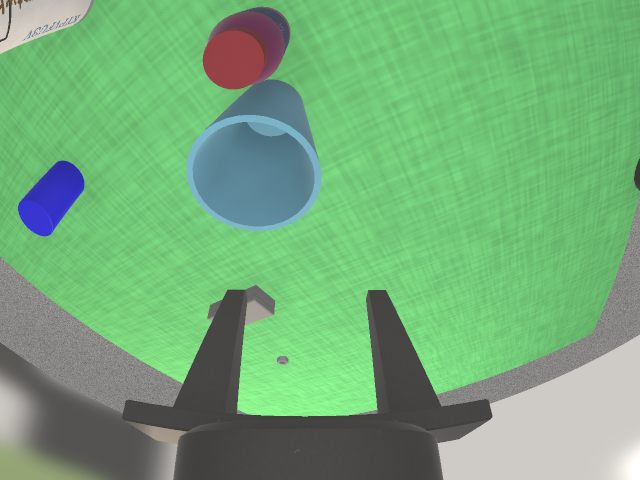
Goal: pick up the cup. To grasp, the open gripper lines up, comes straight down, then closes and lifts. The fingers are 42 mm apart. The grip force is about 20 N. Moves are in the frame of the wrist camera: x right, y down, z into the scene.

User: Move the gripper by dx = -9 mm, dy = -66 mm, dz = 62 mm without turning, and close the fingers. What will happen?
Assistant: It's held firmly, and lifts cleanly.

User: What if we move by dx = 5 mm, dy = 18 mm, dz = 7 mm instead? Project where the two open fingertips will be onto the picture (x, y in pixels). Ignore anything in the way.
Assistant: [266, 337] and [377, 336]

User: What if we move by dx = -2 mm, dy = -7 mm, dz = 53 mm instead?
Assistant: [265, 264] and [348, 264]

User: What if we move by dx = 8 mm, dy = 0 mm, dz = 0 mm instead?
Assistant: [269, 294] and [389, 293]

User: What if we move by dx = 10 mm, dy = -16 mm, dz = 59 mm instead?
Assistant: [289, 245] and [369, 245]

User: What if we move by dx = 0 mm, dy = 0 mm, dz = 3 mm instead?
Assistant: [248, 292] and [366, 293]

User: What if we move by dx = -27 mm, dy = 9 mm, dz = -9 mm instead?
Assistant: [167, 320] and [288, 325]

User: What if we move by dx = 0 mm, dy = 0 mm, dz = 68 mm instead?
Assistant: [273, 274] and [349, 274]

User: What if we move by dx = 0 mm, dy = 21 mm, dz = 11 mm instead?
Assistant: [254, 341] and [361, 341]
